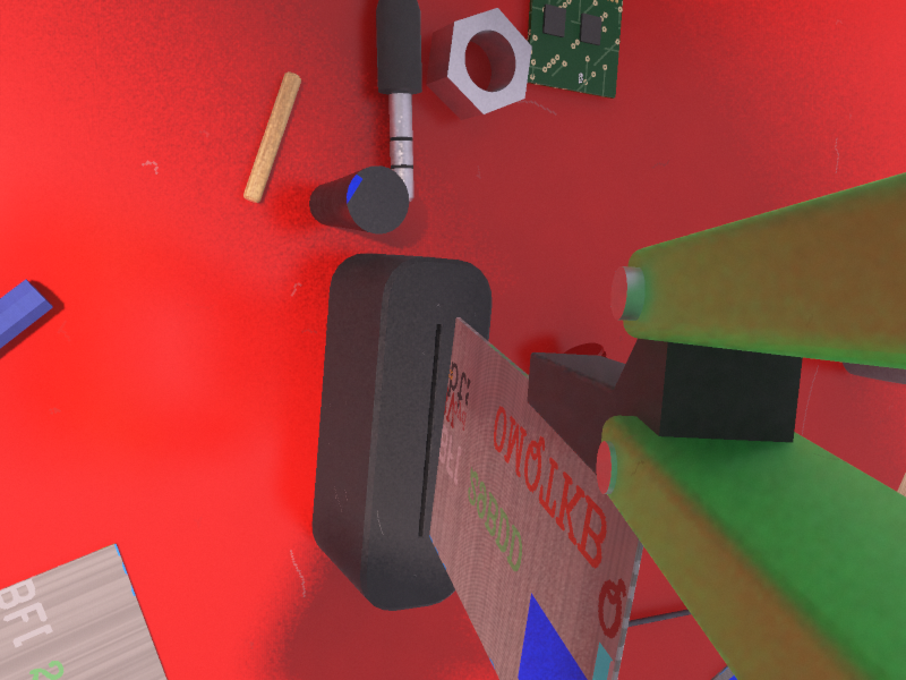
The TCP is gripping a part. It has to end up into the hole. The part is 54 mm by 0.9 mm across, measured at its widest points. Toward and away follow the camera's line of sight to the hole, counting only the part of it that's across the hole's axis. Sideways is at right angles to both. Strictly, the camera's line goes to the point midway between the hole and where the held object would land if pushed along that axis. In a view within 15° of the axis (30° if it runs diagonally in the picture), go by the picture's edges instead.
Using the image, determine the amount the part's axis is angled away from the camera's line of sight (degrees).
27 deg
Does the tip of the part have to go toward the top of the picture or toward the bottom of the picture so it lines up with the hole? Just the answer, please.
Down
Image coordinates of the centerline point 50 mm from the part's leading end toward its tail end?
(519, 537)
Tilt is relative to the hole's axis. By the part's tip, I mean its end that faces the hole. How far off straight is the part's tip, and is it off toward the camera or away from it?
7°, away from the camera
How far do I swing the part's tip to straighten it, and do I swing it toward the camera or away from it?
7°, toward the camera
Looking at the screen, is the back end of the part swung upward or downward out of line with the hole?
downward
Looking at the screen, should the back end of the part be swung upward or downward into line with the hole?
upward
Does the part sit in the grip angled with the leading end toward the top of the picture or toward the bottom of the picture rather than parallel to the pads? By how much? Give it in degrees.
Up, 8 deg
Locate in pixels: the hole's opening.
(430, 432)
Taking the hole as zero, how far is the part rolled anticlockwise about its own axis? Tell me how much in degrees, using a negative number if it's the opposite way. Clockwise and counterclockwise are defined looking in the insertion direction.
2
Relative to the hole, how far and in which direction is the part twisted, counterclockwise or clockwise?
It's twisted 2° counterclockwise.
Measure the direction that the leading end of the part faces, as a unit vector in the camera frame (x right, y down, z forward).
[-0.27, -0.26, 0.93]
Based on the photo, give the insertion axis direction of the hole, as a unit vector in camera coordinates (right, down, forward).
[-0.47, -0.12, 0.87]
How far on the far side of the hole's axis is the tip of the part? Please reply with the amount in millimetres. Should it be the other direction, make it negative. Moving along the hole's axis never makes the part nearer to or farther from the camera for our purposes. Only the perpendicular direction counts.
-5.1
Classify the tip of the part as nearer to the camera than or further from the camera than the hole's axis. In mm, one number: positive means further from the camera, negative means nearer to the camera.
-5.1
